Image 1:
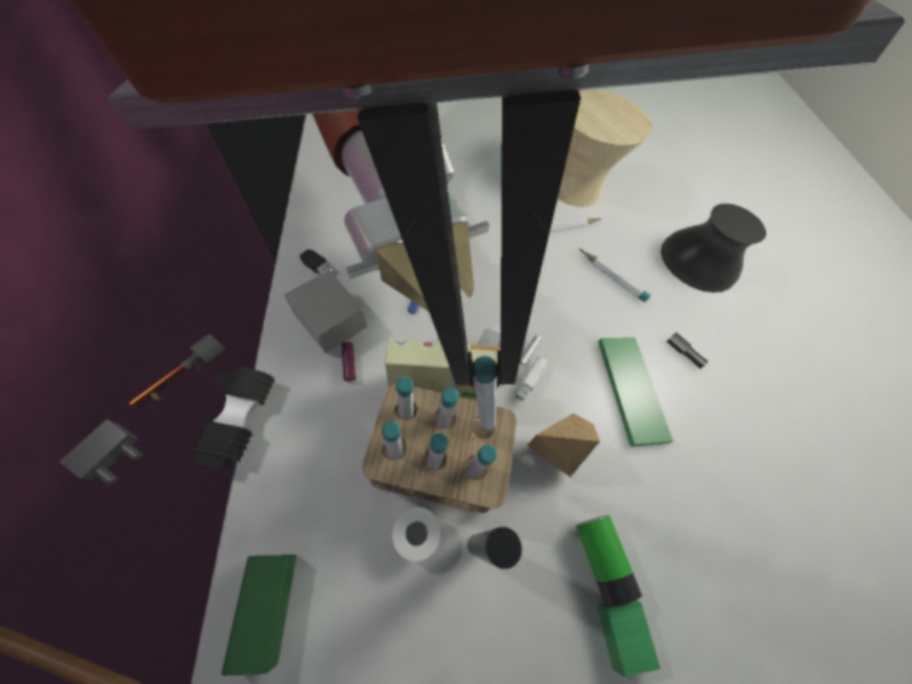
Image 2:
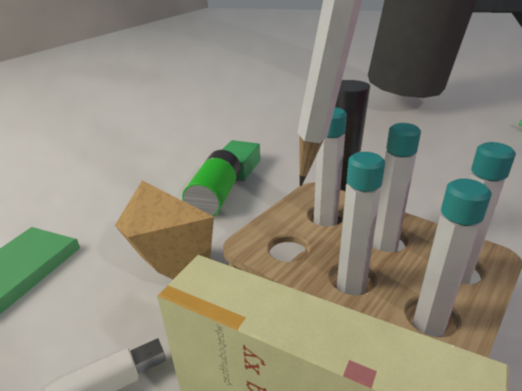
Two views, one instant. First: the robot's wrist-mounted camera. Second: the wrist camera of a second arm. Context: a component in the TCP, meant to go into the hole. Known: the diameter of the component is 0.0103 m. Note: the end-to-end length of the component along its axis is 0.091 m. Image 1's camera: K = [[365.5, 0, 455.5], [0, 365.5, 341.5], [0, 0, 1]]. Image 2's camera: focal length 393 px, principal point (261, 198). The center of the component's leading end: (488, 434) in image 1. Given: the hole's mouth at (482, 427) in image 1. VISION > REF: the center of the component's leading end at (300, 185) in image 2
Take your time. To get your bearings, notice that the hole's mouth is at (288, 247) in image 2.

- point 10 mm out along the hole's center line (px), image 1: (485, 423)
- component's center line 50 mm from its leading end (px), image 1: (486, 403)
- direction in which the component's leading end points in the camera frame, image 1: [0.10, 0.54, 0.84]
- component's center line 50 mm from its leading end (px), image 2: (329, 57)
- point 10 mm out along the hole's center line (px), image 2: (288, 226)
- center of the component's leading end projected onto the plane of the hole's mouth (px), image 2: (299, 232)
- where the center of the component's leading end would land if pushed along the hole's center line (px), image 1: (482, 442)
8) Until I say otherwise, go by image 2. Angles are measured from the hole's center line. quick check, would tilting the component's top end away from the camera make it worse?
no
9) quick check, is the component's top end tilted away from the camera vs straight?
no
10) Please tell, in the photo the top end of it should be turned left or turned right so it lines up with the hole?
left
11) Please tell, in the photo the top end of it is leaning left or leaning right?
right
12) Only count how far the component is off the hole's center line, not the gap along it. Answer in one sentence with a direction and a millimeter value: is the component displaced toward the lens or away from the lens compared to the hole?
It is displaced 9.7 mm away from the lens.
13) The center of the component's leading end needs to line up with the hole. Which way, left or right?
left
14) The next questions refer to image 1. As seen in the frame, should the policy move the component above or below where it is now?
Above
